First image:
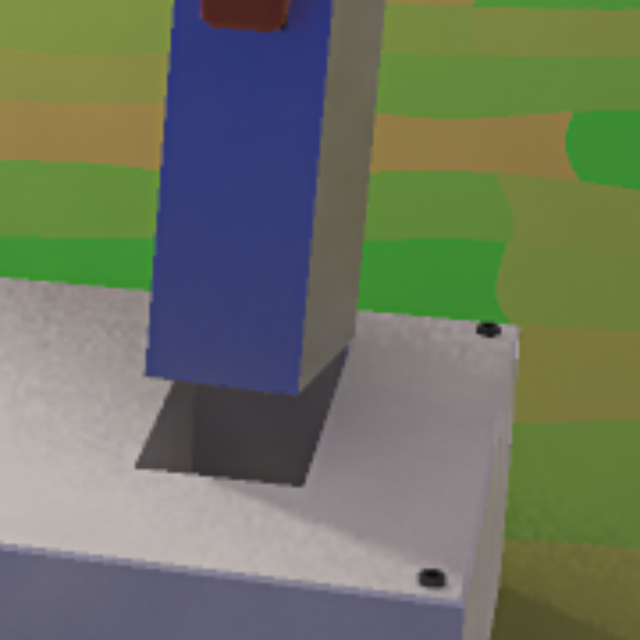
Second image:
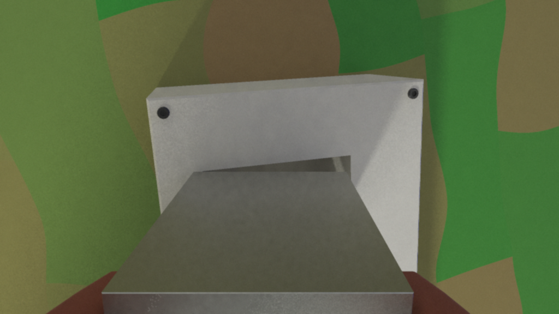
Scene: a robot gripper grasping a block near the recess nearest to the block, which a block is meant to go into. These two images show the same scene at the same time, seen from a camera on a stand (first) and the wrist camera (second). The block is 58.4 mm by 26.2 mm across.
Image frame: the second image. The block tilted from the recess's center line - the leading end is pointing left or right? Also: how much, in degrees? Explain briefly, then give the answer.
Leading end at (270, 203)
50 mm back along its center line: (265, 268)
If it were straight, that would be at (306, 266)
The difference has a component of 40.3 px left
At about 3.59 px/mm, that's 40.3 / 3.59 = 11.2 mm
Its back end leans asin(11.2 / 50) = 13° that way, so its leading end points right
Answer: Right, 13°
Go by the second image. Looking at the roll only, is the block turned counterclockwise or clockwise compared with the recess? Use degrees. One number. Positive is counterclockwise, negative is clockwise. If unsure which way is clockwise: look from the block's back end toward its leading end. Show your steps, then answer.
Across its leading end, its midline runs from (195, 203) to (345, 203)
Matched to the recess, that would run from (195, 207) to (345, 200)
So it's rolled about 3° clockwise
Answer: -3
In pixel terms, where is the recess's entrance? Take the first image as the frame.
(246, 403)
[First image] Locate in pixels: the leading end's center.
(254, 356)
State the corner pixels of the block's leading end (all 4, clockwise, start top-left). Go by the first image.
(144, 377), (215, 321), (354, 337), (297, 396)
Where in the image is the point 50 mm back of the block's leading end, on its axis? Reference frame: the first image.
(277, 78)
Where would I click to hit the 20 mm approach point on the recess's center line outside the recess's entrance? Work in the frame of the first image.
(251, 300)
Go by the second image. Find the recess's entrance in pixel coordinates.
(281, 196)
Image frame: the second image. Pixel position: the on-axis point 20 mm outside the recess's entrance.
(293, 214)
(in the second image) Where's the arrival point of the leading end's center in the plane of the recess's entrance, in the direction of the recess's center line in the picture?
(266, 198)
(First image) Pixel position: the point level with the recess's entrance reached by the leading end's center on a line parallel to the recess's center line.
(252, 390)
